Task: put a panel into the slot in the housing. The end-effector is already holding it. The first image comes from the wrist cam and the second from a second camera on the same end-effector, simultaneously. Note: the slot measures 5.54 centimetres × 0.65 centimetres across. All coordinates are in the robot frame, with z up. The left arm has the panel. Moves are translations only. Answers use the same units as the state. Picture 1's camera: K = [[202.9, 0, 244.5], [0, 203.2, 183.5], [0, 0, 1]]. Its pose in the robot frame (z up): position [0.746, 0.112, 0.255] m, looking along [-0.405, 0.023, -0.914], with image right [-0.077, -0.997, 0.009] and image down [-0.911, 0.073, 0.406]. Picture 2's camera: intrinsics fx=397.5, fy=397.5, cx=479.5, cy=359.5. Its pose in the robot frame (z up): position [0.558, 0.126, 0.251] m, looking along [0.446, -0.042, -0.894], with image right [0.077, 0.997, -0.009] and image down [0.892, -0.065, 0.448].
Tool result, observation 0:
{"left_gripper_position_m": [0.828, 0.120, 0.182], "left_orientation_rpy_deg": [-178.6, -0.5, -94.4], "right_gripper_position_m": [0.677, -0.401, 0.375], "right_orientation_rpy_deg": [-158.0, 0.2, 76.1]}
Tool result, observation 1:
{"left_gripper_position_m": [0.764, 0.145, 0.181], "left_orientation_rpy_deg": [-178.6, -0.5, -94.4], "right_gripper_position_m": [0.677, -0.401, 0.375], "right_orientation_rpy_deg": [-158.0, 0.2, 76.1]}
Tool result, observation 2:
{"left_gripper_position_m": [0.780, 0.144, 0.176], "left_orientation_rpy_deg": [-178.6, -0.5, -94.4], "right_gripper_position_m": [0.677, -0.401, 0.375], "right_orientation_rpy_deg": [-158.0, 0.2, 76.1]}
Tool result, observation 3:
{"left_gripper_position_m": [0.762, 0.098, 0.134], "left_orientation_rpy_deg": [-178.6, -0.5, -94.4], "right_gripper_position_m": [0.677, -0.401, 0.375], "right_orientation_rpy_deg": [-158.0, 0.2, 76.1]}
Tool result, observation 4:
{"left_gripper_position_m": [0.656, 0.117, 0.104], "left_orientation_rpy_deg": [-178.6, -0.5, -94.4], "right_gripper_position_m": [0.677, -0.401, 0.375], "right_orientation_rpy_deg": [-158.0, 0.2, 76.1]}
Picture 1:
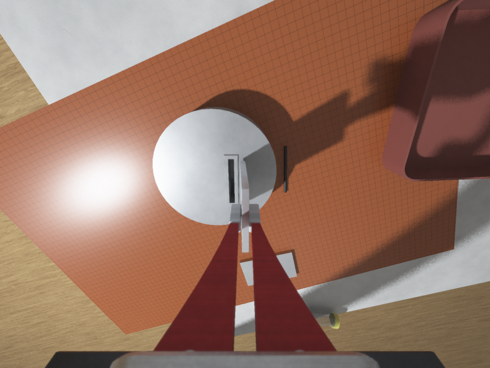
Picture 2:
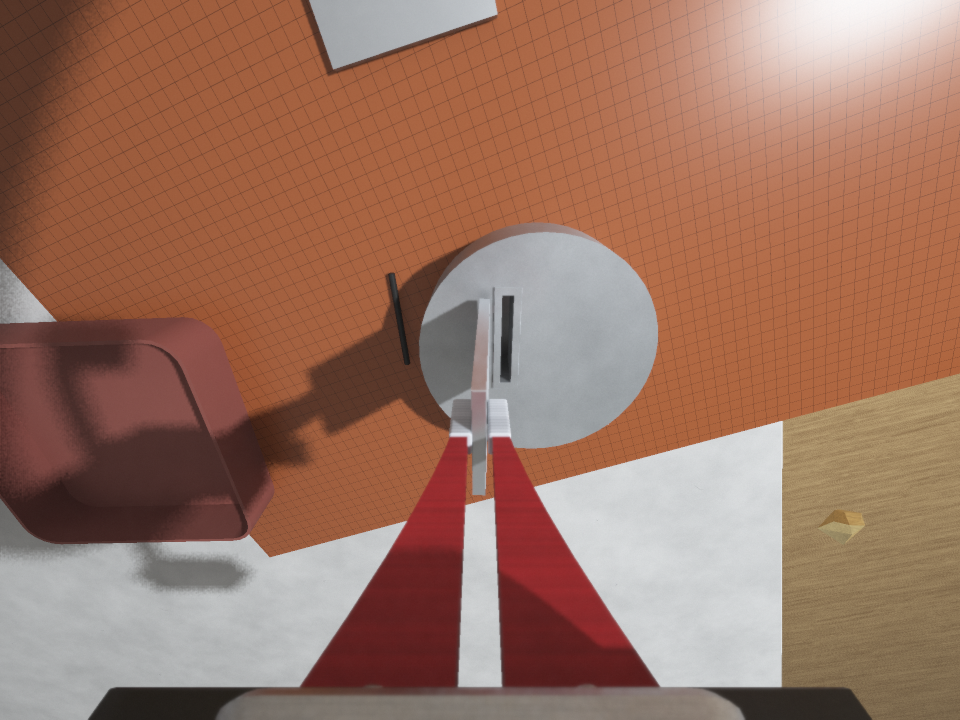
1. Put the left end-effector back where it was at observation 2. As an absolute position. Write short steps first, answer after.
Now at [0.656, 0.117, 0.104]
Move by [0.124, 0.027, 0.072]
x: 0.656 + 0.124 = 0.780
y: 0.117 + 0.027 = 0.144
z: 0.104 + 0.072 = 0.176
Answer: [0.780, 0.144, 0.176]

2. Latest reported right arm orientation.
[-158.0, 0.2, 76.1]

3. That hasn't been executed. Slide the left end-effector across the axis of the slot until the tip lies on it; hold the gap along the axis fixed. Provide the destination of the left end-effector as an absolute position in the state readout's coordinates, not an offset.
[0.658, 0.130, 0.104]
